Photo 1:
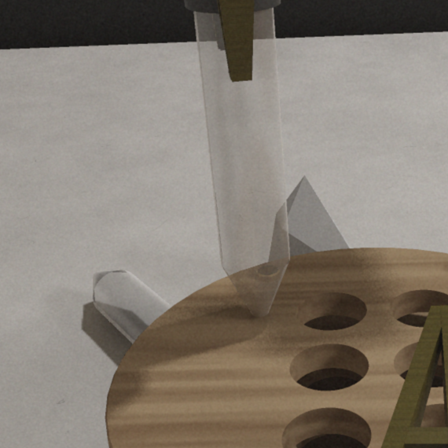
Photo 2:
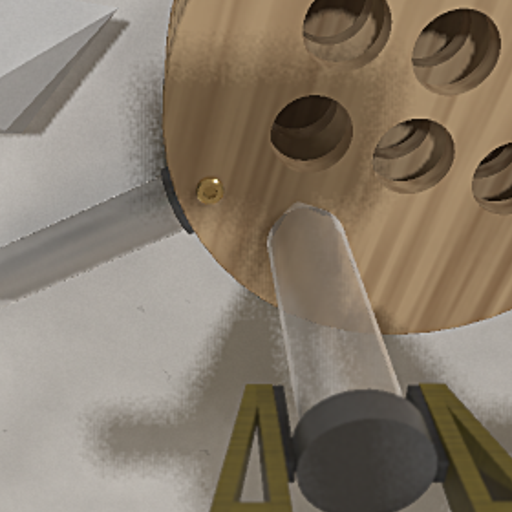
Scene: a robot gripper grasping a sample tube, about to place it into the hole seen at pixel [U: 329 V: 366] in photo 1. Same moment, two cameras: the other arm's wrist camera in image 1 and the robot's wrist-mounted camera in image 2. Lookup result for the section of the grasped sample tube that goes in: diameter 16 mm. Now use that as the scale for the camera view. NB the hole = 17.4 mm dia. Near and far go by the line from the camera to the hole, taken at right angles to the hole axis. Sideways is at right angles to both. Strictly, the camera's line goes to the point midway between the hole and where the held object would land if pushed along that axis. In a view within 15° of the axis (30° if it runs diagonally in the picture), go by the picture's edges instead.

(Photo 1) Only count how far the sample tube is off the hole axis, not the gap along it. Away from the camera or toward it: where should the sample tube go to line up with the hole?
Toward it

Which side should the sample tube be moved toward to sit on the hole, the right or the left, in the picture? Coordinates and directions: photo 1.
right

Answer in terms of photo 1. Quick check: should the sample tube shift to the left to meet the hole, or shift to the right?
It should shift to the right.
